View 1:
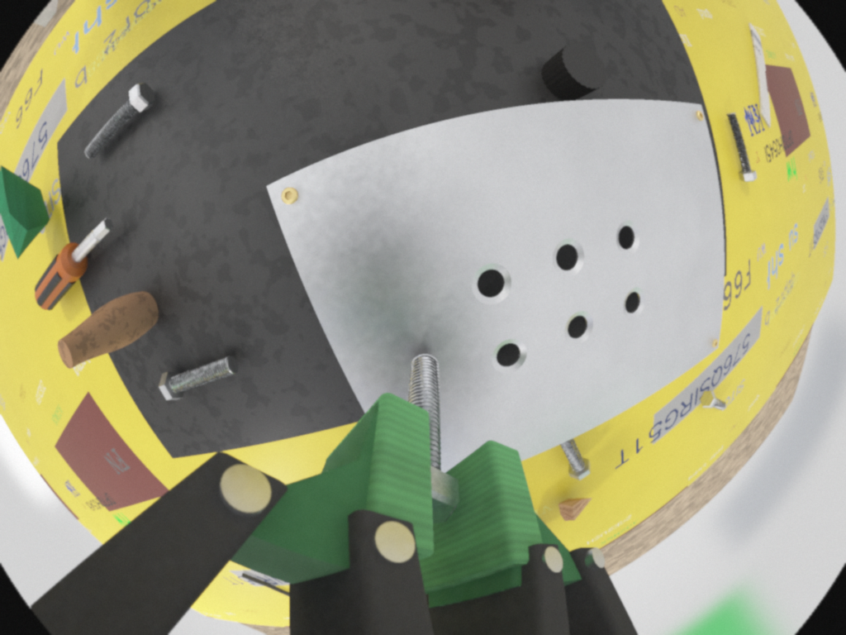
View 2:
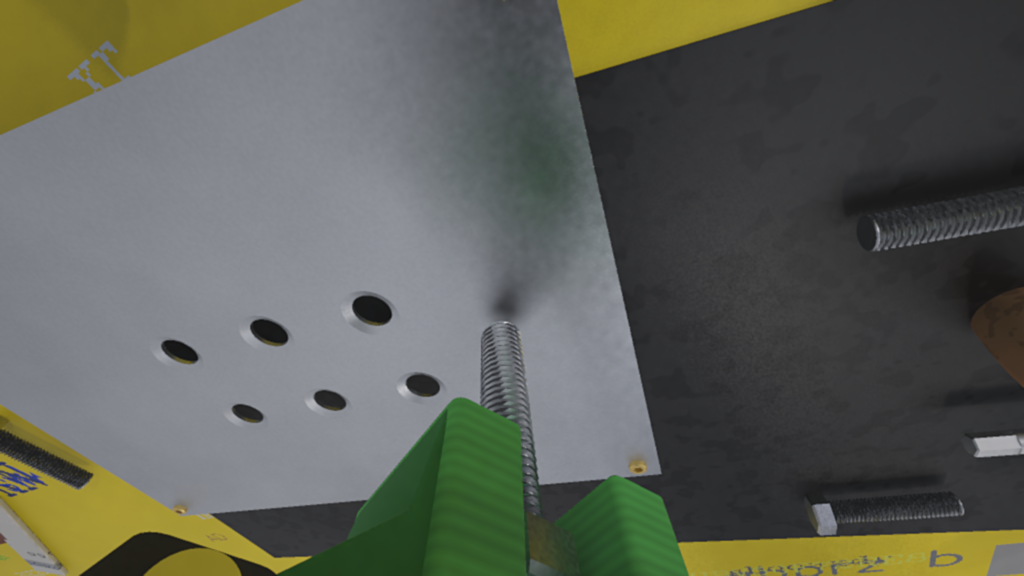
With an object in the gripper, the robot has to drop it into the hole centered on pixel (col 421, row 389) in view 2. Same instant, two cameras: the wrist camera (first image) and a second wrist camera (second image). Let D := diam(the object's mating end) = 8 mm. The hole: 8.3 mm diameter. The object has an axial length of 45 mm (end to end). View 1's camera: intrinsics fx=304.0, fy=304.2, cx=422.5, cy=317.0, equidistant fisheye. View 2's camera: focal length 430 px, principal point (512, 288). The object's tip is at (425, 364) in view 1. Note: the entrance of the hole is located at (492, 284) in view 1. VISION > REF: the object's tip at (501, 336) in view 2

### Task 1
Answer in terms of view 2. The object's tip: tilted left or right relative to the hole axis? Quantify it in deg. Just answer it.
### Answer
left, 6 deg
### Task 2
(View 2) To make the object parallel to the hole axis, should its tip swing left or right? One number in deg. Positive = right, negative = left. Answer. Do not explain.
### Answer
6
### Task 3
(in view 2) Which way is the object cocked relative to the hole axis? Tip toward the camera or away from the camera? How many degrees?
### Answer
away, 9 deg
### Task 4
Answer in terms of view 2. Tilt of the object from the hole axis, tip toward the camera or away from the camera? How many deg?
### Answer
away, 9 deg
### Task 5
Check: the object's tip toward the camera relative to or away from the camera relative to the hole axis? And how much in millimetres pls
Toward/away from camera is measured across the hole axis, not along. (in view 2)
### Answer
toward, 26 mm
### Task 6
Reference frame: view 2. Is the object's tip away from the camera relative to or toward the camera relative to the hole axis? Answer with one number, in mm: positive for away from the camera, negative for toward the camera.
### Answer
-26
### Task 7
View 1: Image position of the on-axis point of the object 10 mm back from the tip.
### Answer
(424, 386)
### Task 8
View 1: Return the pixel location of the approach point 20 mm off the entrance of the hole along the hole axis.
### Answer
(520, 303)
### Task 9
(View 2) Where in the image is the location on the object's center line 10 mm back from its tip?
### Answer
(503, 371)
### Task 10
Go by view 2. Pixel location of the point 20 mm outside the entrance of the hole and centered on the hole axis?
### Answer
(397, 469)
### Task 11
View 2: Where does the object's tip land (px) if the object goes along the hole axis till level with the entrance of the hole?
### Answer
(502, 324)
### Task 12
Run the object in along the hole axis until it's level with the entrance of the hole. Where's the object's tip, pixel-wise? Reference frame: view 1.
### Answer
(423, 359)
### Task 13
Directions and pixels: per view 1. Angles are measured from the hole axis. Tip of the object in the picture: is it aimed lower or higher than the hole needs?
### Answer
higher
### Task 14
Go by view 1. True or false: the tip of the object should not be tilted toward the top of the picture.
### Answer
True
